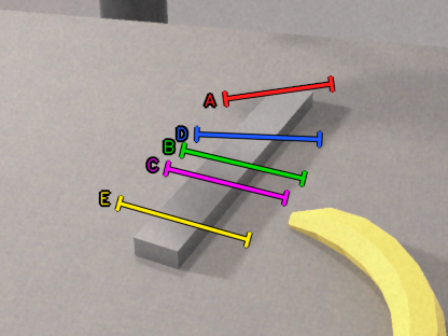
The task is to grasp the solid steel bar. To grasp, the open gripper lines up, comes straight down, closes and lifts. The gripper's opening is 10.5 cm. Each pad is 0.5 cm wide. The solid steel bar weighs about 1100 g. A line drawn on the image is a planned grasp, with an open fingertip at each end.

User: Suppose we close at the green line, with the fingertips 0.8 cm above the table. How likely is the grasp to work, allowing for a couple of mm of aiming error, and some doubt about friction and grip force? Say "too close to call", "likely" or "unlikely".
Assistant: likely
